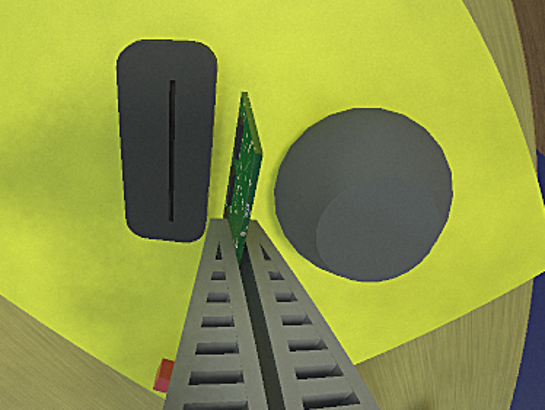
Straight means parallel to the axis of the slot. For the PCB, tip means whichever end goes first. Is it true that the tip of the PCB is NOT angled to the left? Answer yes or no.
no
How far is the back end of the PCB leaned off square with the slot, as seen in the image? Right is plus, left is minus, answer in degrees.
5°
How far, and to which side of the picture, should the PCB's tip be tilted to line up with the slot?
5° to the right
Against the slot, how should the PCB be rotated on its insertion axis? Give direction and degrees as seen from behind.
Anticlockwise 2°
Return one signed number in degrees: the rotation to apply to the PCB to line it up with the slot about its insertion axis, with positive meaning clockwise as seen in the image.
-2
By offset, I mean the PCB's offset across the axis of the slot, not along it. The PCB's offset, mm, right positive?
22.8 mm
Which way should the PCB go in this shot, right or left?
It should go left.
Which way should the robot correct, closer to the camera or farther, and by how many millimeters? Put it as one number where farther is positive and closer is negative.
+15.7 mm
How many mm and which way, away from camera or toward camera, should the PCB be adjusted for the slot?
15.7 mm away from the camera.
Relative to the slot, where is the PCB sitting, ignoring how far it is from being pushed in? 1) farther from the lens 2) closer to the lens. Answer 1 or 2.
2
